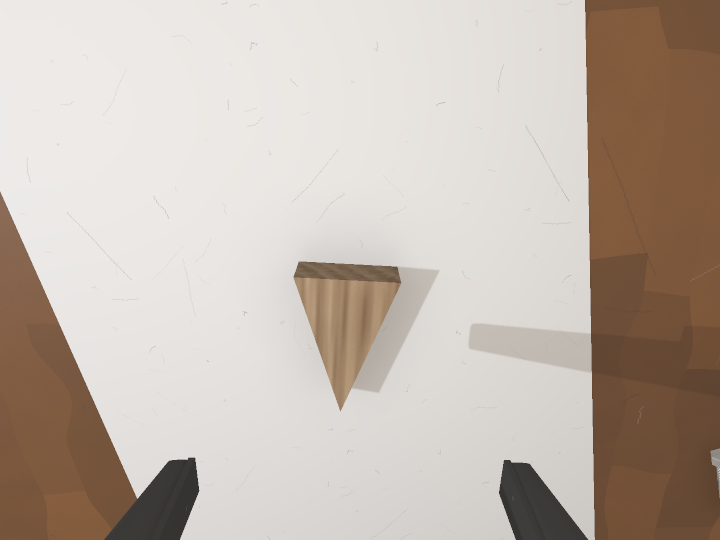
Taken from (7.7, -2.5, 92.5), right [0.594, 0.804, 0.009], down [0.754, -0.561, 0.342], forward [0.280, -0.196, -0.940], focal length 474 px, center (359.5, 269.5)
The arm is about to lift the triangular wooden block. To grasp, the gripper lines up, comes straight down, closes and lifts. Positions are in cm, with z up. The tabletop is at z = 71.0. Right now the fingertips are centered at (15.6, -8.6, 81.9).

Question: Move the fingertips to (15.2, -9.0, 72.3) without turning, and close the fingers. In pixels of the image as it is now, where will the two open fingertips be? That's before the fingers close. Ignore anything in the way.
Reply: (249, 319) and (430, 321)

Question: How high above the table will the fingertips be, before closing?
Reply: 1.3 cm

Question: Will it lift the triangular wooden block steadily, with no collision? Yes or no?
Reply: Yes
